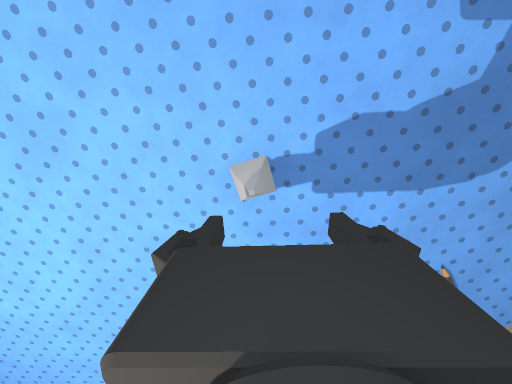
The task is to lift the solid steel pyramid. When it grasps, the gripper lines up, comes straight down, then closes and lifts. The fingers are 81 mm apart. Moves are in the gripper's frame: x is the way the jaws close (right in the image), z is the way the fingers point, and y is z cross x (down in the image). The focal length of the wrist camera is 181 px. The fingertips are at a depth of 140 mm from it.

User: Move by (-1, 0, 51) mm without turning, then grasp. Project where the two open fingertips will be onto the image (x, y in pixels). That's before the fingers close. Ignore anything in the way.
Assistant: (232, 201) and (310, 199)

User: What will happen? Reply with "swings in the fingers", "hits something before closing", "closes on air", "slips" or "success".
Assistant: slips
